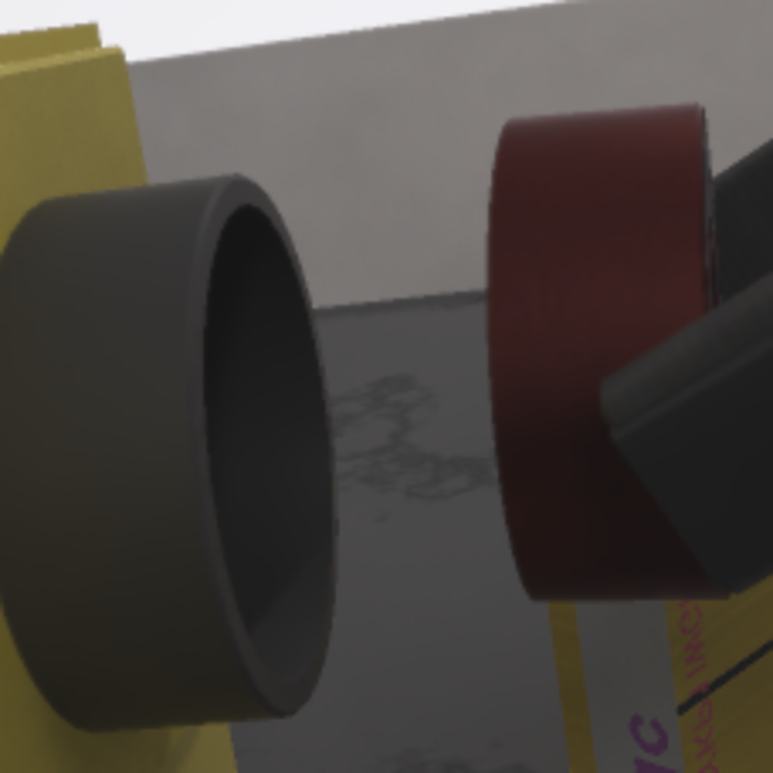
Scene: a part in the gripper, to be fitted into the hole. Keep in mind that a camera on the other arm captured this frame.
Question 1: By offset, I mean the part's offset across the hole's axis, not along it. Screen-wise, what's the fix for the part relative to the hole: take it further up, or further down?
Take it further down on the screen.

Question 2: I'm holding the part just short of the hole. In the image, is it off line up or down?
up

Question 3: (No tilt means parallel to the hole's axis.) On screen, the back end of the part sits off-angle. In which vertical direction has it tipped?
Down

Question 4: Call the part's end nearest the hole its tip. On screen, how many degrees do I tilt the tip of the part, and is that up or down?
4°, down

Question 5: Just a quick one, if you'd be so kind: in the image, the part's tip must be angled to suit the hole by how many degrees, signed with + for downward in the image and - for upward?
+4°

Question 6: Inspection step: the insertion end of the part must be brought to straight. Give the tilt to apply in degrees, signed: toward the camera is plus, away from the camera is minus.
4°
